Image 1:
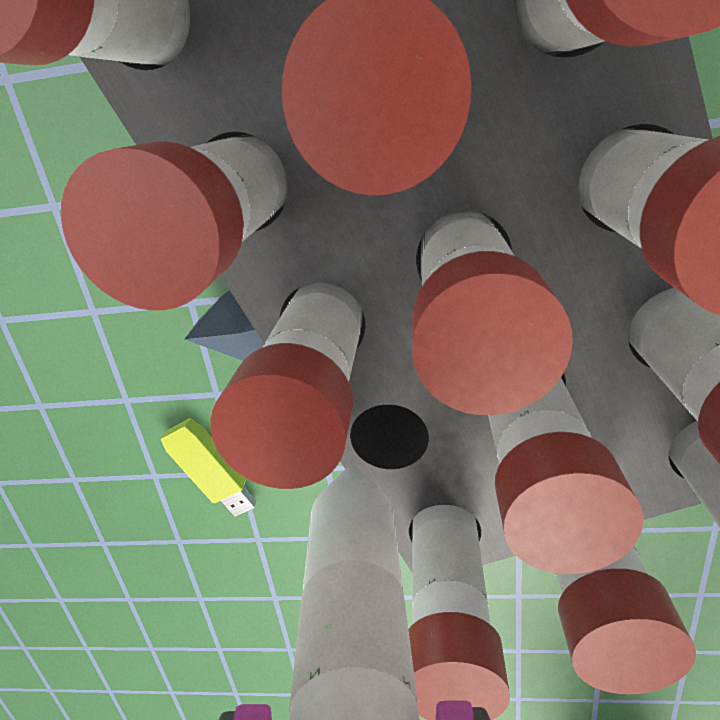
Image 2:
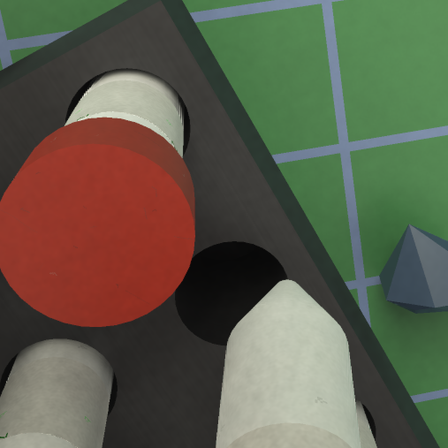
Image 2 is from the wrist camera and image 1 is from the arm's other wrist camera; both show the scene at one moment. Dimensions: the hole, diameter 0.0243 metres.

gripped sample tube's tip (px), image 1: (352, 474)
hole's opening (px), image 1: (389, 438)
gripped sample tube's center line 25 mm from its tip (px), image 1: (352, 530)
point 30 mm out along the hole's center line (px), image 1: (384, 506)
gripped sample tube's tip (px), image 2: (287, 291)
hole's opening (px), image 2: (232, 294)
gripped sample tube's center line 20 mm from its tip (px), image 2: (287, 356)
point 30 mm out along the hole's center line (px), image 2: (241, 375)
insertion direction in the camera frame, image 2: [-0.13, -0.24, 0.96]
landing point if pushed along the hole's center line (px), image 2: (281, 266)
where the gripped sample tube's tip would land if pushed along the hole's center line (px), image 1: (355, 451)
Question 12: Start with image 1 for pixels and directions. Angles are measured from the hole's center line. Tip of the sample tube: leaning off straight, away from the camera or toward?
Away
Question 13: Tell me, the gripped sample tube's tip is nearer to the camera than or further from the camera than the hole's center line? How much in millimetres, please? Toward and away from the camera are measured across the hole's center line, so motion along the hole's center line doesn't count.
7 mm further
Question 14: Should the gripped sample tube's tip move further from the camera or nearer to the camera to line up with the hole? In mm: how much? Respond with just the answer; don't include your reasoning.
7 mm nearer
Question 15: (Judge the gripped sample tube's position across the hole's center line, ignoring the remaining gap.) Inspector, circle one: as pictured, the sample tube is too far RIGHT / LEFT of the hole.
Left
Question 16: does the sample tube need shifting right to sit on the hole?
yes
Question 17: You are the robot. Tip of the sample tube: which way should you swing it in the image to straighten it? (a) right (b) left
a
